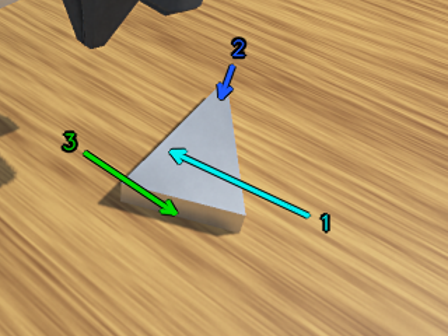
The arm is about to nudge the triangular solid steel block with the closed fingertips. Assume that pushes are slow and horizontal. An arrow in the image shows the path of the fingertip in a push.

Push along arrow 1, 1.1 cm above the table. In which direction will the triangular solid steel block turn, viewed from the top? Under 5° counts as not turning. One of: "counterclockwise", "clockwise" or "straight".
clockwise
